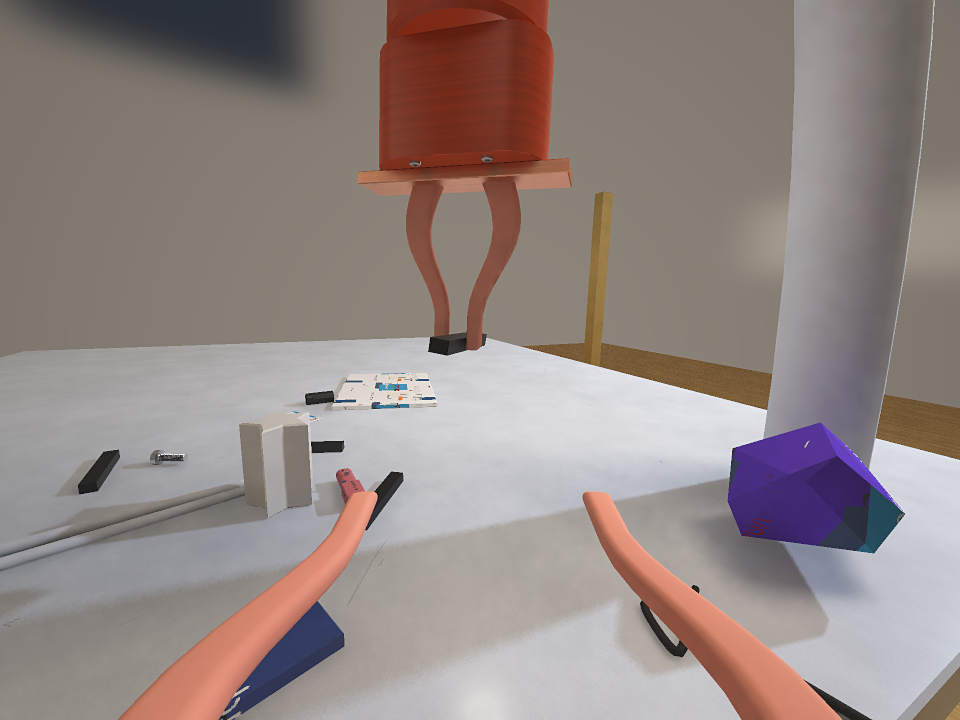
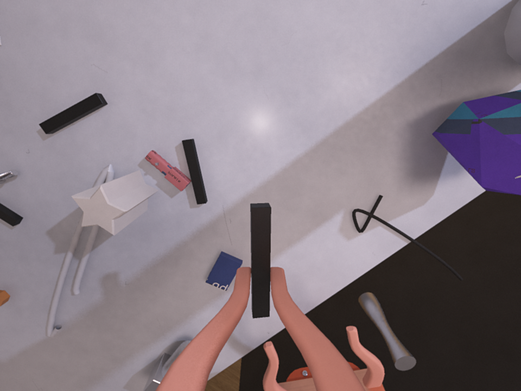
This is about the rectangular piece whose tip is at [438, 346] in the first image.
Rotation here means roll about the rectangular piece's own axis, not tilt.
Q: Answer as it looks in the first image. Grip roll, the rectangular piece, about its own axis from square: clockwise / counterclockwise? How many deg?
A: Clockwise, 7°
